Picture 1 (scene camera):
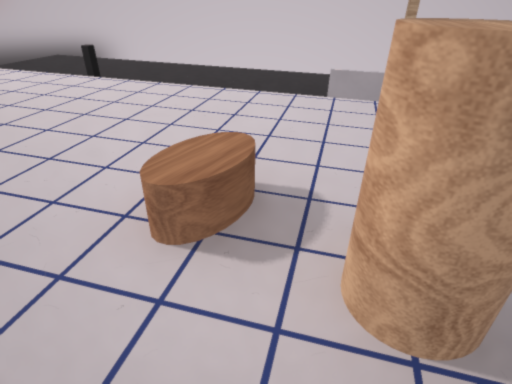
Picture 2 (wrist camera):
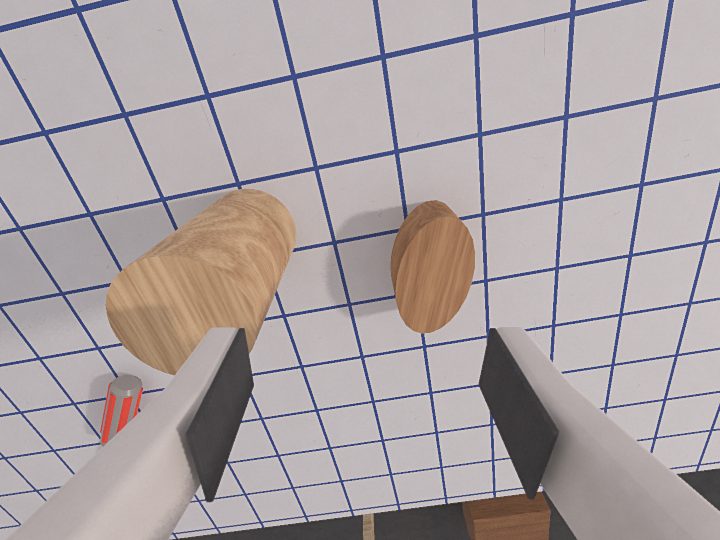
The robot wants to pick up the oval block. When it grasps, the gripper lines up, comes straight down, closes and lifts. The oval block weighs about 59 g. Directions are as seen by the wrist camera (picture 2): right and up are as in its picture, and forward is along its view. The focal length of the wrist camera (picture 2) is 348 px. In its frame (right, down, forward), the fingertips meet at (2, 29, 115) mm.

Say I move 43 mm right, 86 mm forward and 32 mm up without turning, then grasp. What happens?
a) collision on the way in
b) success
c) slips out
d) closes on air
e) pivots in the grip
d

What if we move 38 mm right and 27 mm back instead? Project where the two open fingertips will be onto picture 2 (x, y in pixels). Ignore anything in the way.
(368, 385) and (672, 383)

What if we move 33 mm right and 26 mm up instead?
(351, 279) and (583, 279)

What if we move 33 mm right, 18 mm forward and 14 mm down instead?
(352, 381) and (552, 380)

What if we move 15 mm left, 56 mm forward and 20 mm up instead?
(255, 288) and (412, 288)
